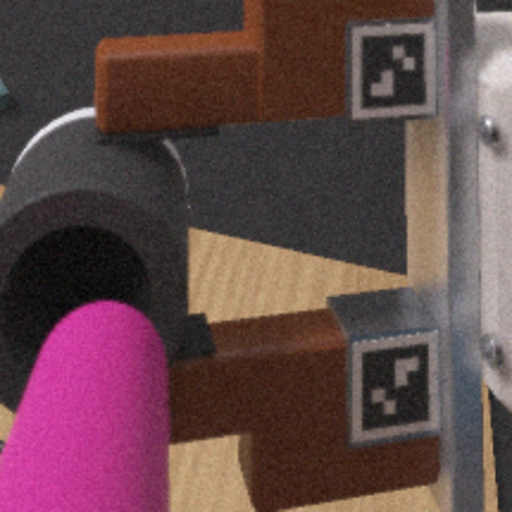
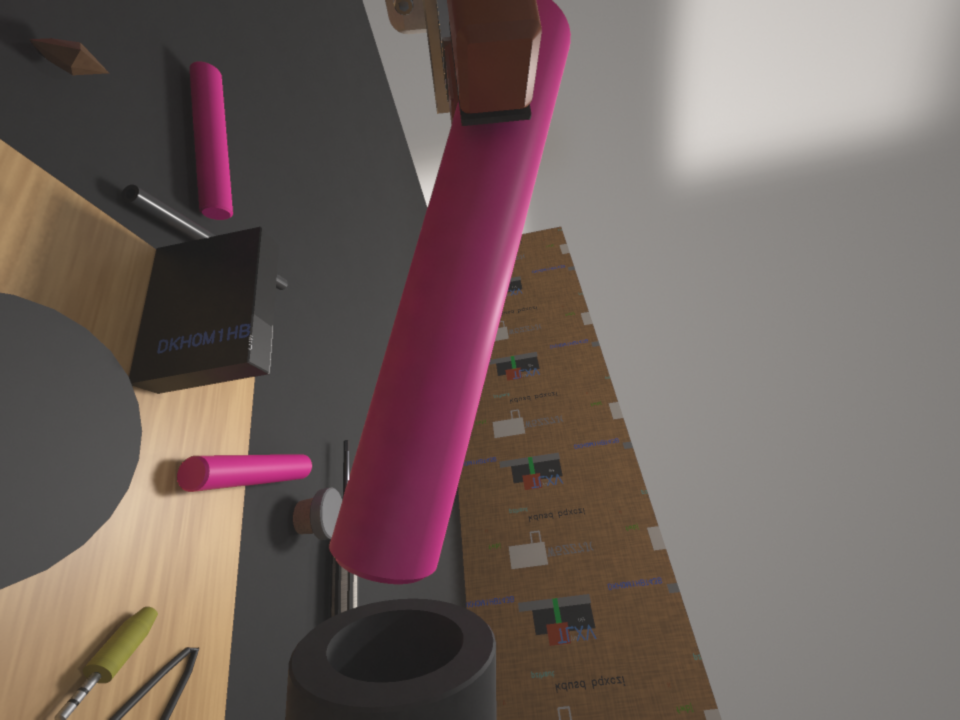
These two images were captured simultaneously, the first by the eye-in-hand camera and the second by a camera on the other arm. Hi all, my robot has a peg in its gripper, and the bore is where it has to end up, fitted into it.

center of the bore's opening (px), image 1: x=76, y=306
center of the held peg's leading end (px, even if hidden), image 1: x=101, y=377
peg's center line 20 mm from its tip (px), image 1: x=91, y=434
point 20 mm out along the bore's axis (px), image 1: x=58, y=393
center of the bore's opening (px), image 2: x=397, y=640
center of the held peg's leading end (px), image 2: x=382, y=561
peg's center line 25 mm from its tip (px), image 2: x=424, y=407
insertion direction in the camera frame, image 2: [0.00, 0.99, -0.15]
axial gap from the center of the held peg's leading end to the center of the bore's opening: 13.7 mm
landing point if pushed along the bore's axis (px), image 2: x=379, y=656
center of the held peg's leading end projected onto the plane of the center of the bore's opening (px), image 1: x=109, y=318
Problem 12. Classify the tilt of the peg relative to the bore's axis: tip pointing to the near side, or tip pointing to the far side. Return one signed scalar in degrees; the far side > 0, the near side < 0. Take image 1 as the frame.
14.4
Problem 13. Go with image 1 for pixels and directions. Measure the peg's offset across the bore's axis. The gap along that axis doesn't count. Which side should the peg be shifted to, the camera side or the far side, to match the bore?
The camera side, 1.1 mm.
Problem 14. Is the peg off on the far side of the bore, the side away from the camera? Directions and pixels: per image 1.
Yes
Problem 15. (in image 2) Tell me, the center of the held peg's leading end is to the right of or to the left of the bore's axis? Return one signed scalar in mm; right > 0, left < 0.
-2.7
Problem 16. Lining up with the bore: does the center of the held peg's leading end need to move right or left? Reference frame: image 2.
right
